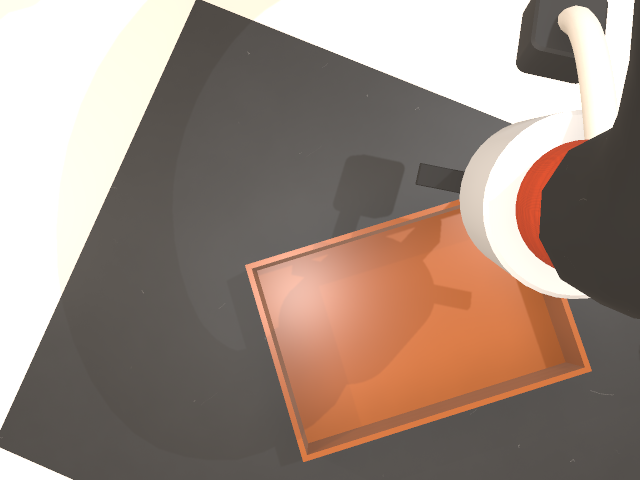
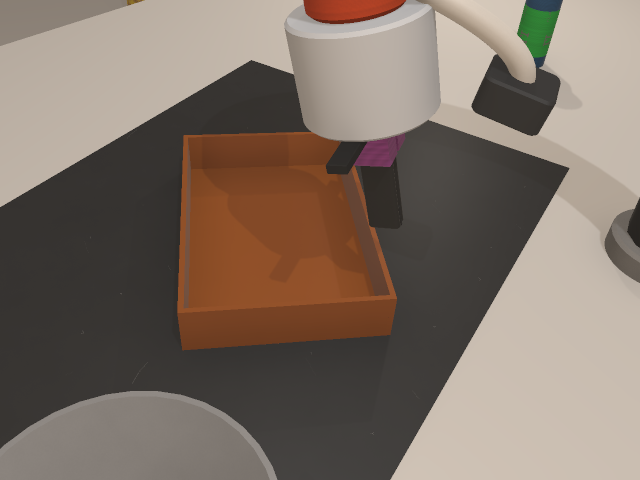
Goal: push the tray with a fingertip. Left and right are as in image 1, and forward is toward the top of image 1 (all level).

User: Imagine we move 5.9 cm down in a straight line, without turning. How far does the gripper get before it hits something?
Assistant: About 4.0 cm
